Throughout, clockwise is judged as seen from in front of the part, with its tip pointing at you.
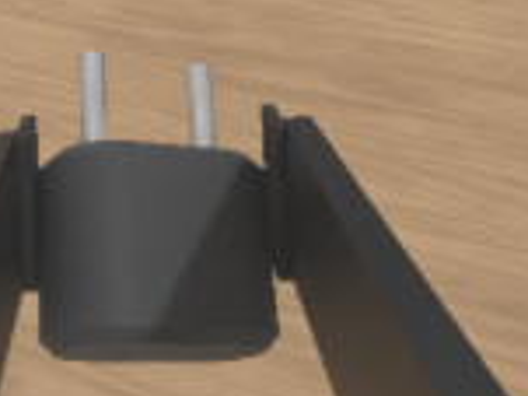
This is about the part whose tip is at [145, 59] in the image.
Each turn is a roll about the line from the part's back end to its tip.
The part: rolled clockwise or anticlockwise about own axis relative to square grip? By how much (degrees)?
24.3 degrees anticlockwise
